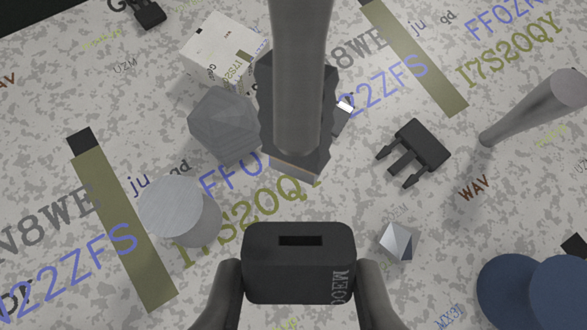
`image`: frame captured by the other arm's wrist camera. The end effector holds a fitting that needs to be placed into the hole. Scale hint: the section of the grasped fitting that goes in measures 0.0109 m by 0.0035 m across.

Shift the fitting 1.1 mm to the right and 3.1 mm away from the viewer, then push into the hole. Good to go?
No. Tilt the fitting's back end 15° away from the viewer, pivoting on its tip. Twist it 29° anticlockwise, as seen from its back end. Then make that move, and guide it straight in.

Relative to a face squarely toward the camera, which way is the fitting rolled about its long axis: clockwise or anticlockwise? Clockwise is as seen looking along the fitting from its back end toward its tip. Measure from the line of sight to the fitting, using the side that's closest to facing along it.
Clockwise

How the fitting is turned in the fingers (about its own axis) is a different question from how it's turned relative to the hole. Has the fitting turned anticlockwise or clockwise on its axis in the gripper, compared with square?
Clockwise
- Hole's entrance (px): (300, 239)
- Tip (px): (295, 172)
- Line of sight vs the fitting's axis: 43°
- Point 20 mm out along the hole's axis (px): (300, 177)
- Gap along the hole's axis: 23.4 mm
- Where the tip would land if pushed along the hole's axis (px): (295, 248)
